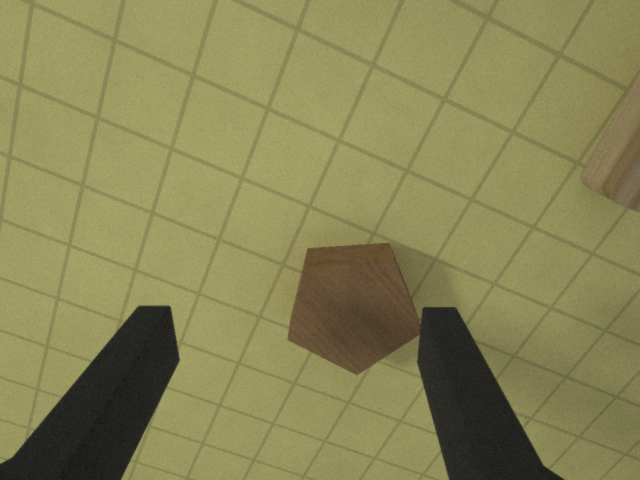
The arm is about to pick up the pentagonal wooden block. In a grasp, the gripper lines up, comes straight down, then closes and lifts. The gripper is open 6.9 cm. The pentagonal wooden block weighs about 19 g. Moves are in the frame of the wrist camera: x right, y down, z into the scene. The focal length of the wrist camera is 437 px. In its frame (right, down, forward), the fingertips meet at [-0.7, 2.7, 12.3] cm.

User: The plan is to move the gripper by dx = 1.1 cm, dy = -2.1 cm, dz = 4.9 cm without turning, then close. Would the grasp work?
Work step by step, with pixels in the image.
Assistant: Open fingertips: [242, 254] and [418, 254]
Their height above the table: 0.3 cm
Way in: clear.
The fingers overlap it by 1.4 cm from their tips.
Width at the pads: 3.9 cm
Once gripped, the pads press on it about 20° from head-on.
Weight: about 19 g
Center of mass: [352, 305], 1.8 cm horizontally from the middle of where it's gripped
The pads can hold that.
Answer: Yes

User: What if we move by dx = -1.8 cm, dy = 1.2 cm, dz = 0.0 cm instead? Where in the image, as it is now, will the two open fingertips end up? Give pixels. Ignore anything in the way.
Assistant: [113, 376] and [356, 378]

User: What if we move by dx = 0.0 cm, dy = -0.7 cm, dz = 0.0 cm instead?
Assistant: [175, 309] and [419, 311]

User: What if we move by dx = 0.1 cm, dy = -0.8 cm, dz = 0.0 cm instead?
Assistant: [177, 304] and [421, 306]

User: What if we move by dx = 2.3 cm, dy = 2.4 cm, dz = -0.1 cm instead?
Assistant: [254, 419] and [501, 422]
